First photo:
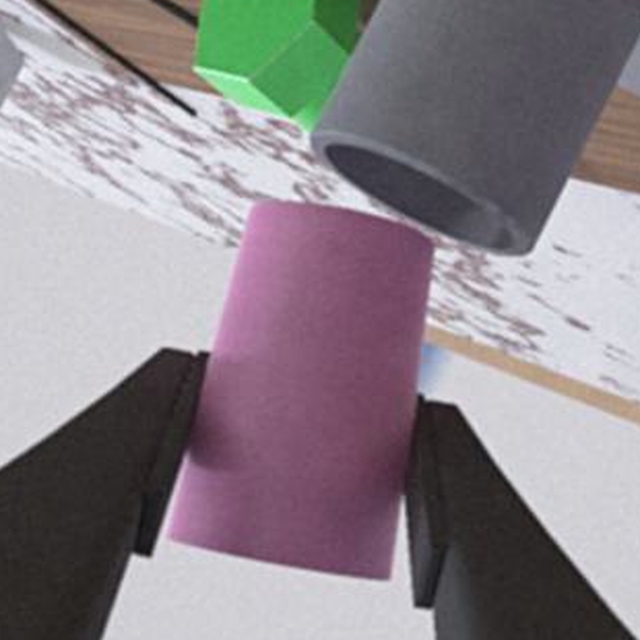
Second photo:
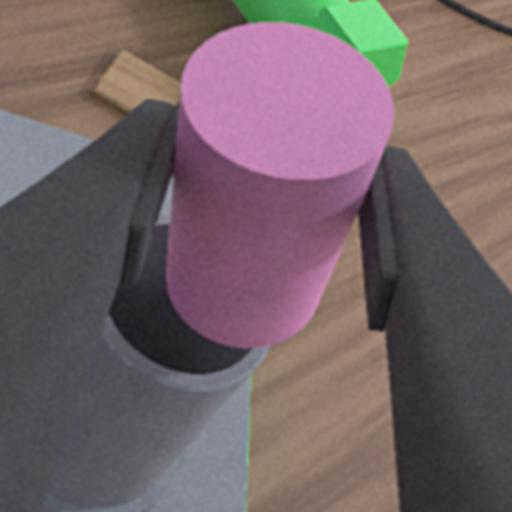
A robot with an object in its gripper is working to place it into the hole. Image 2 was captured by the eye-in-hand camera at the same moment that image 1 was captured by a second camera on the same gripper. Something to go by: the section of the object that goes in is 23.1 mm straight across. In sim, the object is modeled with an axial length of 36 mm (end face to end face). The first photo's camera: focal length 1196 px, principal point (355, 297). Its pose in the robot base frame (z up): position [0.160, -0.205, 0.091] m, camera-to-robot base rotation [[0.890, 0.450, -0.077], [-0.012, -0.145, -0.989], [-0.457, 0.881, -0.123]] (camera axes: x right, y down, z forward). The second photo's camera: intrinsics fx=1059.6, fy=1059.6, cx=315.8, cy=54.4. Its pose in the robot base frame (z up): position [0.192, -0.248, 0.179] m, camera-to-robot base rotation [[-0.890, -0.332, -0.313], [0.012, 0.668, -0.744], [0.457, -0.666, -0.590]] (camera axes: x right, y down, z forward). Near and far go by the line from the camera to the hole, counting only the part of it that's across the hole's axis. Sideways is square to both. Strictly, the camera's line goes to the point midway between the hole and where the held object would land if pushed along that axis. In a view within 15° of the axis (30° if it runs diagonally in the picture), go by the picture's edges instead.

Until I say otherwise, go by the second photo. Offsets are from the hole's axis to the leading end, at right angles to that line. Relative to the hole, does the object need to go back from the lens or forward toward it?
Forward toward the lens, 3 mm.
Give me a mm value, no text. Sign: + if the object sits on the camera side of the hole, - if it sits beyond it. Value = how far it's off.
-3
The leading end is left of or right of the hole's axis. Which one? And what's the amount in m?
Right, 0.005 m
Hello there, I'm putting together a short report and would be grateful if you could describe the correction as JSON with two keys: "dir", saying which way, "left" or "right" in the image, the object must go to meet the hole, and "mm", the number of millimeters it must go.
{"dir": "left", "mm": 5}
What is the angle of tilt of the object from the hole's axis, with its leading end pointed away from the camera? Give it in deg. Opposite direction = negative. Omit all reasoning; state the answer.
9
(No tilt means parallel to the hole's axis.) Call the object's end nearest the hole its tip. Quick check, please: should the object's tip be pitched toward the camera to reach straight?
Yes
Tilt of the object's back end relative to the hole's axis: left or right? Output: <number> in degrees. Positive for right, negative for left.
-14
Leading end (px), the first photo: (342, 229)
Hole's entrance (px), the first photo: (418, 198)
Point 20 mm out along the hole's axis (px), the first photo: (336, 357)
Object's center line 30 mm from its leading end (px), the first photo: (289, 497)
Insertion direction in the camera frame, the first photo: [0.46, -0.88, 0.12]
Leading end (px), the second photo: (244, 278)
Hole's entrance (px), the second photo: (184, 295)
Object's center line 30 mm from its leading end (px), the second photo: (279, 133)
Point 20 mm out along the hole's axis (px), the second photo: (244, 212)
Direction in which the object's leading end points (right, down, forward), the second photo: [-0.19, 0.71, 0.68]
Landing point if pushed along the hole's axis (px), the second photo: (223, 305)
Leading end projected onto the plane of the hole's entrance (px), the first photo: (370, 175)
